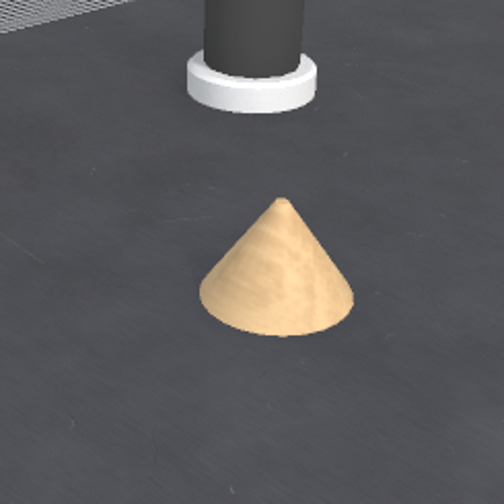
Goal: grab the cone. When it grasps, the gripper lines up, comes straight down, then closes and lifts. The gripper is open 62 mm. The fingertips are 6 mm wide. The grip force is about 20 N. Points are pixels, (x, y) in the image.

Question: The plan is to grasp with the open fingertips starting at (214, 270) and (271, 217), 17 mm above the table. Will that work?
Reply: No
